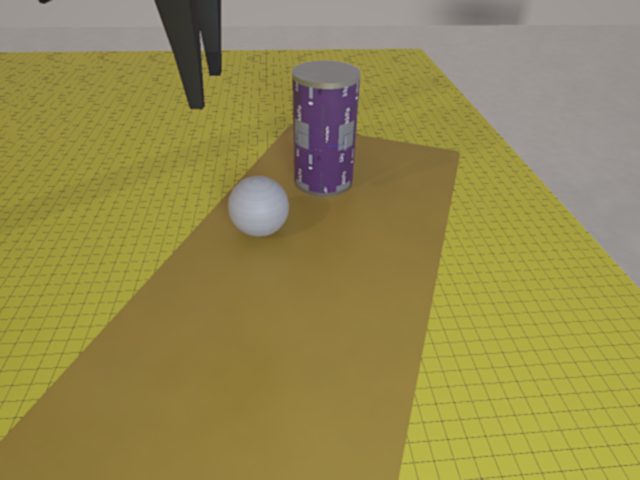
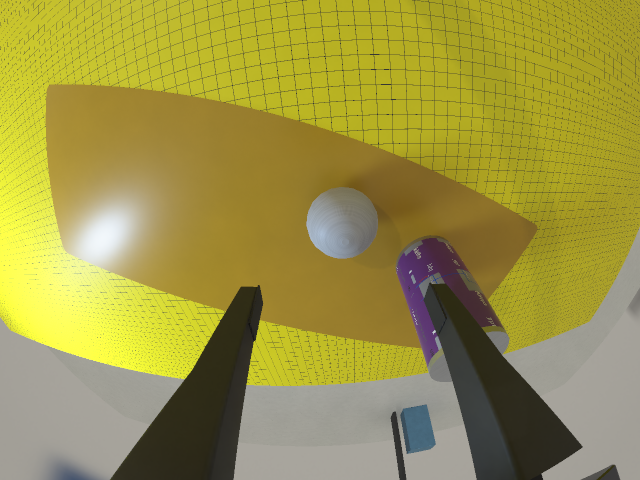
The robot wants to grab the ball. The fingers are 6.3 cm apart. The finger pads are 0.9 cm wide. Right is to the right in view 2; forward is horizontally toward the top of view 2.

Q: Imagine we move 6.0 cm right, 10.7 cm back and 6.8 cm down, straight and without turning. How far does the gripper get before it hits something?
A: About 8.4 cm

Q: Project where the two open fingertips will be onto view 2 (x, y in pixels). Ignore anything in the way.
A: (365, 329) and (435, 324)

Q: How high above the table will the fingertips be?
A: 7.2 cm

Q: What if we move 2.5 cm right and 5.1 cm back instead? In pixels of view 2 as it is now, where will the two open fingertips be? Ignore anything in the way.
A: (325, 366) and (441, 357)

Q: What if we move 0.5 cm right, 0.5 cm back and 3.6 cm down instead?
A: (286, 249) and (411, 249)
